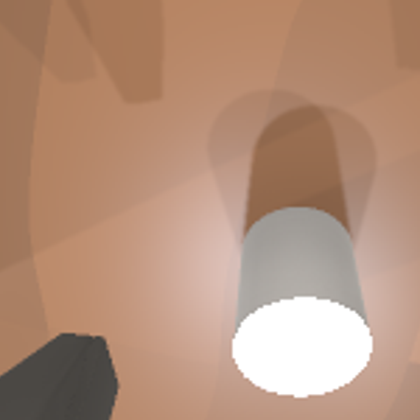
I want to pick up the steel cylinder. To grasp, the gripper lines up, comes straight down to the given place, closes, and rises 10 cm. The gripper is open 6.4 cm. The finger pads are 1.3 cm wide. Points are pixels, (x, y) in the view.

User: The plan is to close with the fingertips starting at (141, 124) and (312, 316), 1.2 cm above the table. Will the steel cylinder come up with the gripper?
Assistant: No.
